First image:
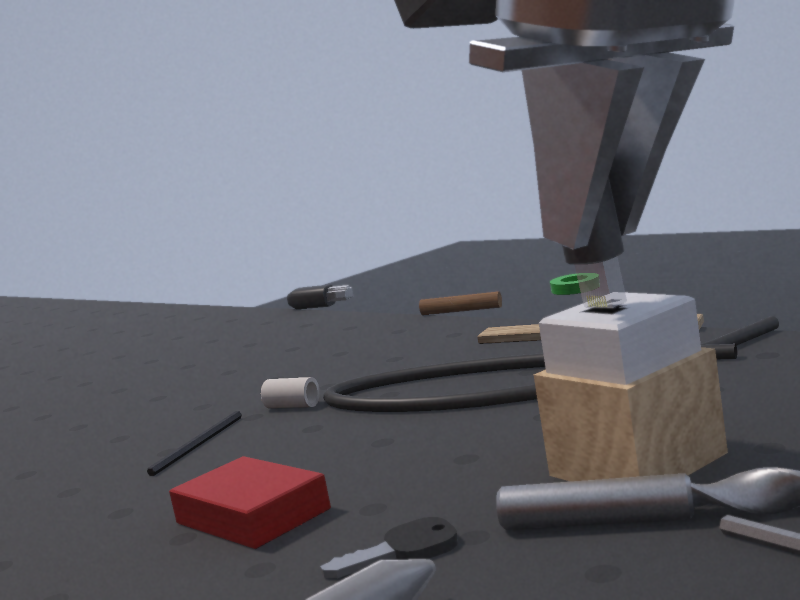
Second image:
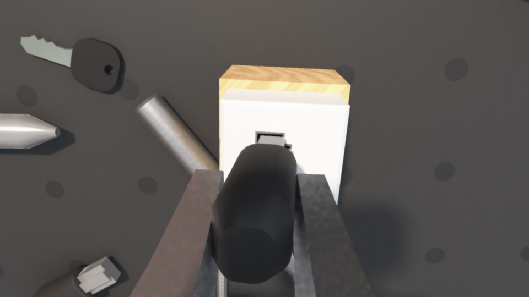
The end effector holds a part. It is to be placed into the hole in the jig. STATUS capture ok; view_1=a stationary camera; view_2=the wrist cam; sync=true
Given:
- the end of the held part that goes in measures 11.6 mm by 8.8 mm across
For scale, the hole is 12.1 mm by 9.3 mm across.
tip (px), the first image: [605, 304]
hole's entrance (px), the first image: [604, 310]
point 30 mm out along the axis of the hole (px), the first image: [590, 213]
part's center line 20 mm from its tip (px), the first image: [591, 241]
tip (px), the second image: [271, 155]
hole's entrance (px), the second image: [269, 154]
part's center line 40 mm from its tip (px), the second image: [252, 231]
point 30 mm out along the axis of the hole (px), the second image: [265, 206]
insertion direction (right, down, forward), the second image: [0.04, -0.35, 0.94]
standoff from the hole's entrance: 1 mm
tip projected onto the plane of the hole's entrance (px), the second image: [271, 153]
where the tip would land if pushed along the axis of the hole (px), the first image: [606, 309]
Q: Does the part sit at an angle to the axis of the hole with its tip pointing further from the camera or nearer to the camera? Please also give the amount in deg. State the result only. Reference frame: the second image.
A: further, 1.9°
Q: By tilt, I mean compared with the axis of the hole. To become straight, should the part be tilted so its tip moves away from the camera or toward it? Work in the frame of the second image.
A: It should be tilted so its tip moves toward the camera.
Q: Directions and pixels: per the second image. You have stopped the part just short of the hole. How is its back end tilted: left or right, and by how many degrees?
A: Left, 4.0°
